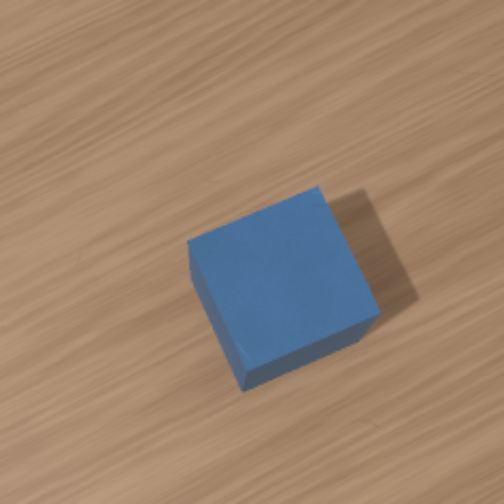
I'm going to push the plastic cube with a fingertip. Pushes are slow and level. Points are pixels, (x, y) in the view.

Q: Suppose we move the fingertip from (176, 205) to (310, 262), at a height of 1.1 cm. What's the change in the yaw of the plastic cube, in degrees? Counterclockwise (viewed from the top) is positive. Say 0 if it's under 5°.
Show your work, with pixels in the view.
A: In the view, it goes mostly right.
The center of mass is at (278, 294). Projected to the push's height, it's at (276, 302).
The push's line passes above the center of mass.
Pushing right, above the center of mass, turns it clockwise.
Answer: -30
